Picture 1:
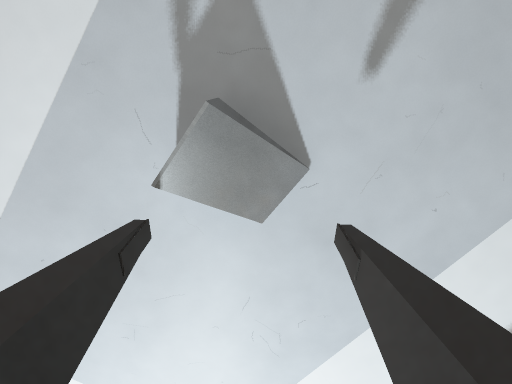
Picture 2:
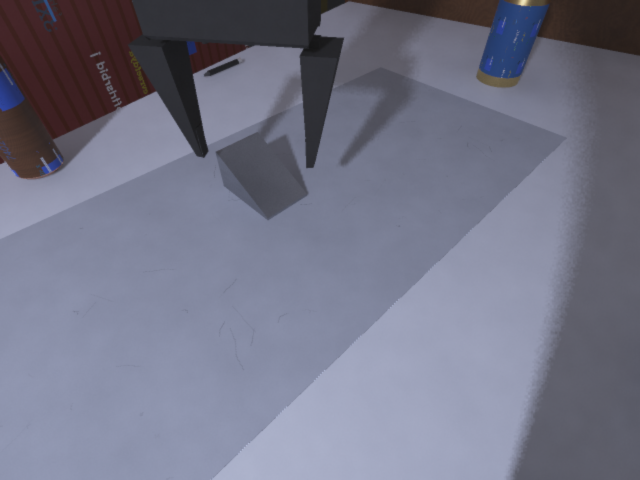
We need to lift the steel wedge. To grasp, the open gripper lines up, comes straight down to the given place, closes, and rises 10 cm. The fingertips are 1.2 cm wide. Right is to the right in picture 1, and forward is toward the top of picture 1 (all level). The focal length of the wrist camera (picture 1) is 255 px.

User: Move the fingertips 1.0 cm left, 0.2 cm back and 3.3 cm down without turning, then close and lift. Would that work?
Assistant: No

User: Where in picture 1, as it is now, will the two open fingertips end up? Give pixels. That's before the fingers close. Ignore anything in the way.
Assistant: (154, 206) and (305, 209)

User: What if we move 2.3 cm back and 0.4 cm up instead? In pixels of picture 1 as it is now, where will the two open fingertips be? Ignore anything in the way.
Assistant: (154, 267) and (332, 271)

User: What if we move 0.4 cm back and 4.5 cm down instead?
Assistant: (175, 201) and (316, 204)
